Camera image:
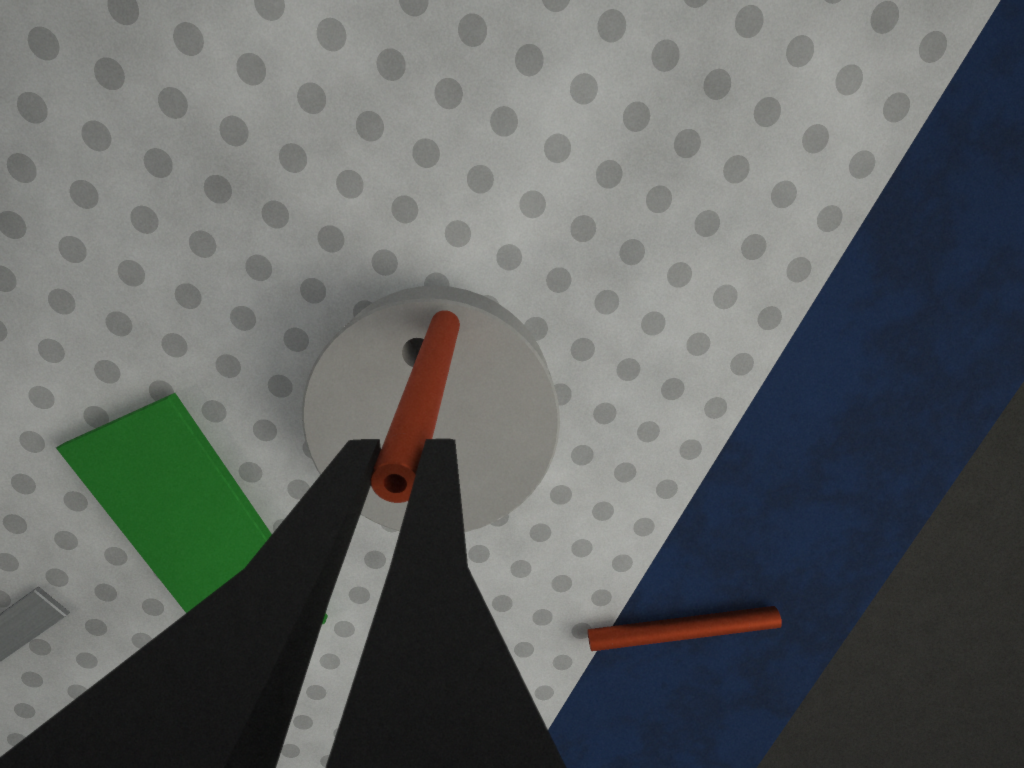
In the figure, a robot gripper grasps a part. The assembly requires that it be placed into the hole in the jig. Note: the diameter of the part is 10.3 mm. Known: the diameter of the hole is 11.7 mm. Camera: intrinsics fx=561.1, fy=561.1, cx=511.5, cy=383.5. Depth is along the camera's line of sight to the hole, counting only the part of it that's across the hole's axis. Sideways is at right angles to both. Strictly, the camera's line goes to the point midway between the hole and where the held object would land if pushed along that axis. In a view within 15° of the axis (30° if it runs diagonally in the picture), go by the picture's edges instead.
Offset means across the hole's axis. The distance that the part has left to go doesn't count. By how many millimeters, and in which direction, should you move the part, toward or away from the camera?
14 mm away from the camera

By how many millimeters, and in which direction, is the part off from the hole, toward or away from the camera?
14 mm toward the camera

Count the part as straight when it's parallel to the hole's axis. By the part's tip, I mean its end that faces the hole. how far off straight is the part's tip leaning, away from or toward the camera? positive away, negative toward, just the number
-7°

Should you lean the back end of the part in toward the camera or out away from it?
toward

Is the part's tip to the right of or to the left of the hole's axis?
Right

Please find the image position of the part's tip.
(445, 324)

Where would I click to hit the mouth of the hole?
(418, 353)

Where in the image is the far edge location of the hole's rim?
(412, 367)

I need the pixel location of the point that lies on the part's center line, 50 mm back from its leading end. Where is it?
(426, 385)

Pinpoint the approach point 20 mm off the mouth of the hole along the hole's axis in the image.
(411, 369)

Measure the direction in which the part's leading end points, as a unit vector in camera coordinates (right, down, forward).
[0.00, -0.44, 0.90]

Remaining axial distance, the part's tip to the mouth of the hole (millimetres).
2 mm

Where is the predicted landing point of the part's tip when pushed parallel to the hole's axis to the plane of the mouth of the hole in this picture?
(445, 322)
